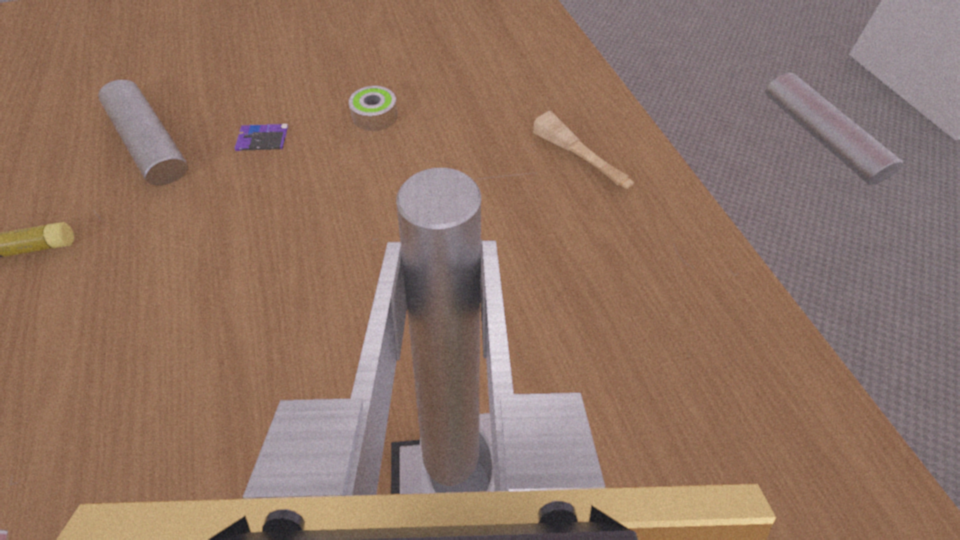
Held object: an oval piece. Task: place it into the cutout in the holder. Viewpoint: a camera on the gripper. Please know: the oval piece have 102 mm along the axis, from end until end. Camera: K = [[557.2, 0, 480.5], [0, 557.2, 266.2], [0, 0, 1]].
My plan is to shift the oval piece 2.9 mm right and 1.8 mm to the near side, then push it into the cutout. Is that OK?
No. Swing the oval piece's back end 15 deg to the near side, pivoting on its lower end. Twist it 3 deg counterclockwise, as seen from its back end. Then make that move, and slide it straight in.

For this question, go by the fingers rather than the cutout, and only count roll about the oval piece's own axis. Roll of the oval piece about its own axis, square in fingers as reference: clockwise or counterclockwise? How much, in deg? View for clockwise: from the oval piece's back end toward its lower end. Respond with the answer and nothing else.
0 deg

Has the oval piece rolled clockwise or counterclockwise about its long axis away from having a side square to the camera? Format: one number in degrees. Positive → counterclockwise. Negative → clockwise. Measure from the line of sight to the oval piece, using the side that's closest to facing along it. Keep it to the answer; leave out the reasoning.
-3
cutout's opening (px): (460, 463)
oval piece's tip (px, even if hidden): (450, 451)
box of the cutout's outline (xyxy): [428, 422, 492, 507]
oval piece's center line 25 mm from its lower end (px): (448, 404)
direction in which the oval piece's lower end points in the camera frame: [-0.01, 0.79, 0.62]
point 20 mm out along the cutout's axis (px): (458, 443)
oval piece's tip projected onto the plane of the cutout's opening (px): (451, 458)
